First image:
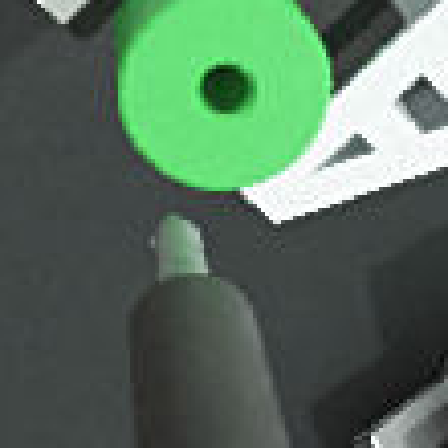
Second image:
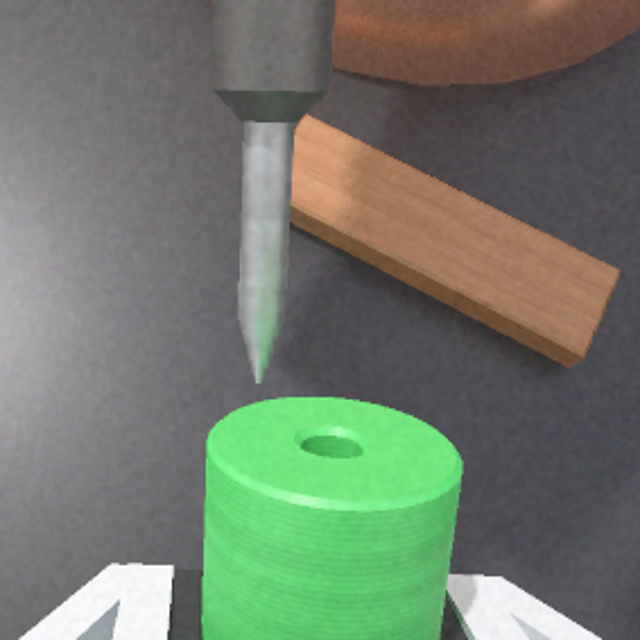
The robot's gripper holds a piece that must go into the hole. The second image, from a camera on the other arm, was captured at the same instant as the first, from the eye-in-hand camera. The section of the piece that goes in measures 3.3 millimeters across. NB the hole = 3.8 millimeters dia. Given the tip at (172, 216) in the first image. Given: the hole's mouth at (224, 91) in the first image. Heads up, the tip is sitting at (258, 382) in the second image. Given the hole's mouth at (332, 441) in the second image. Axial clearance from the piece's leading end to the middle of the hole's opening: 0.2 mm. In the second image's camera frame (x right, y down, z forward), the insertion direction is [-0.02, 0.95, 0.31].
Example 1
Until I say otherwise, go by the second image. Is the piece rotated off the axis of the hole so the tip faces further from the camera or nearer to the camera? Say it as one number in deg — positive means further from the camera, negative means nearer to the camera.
0.4
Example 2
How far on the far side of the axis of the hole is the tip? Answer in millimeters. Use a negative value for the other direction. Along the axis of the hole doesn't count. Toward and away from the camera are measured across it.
8.9
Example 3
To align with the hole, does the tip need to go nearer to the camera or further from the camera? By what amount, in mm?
8.9 mm nearer
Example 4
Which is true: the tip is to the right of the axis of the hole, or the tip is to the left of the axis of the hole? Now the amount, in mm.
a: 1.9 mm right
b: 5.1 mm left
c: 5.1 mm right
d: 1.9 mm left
b
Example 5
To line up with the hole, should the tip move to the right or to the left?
right
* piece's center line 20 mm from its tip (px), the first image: (191, 329)
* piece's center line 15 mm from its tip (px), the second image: (267, 174)
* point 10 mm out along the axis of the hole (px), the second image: (345, 283)
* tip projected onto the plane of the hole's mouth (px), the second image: (258, 384)
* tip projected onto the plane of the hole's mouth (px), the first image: (172, 215)
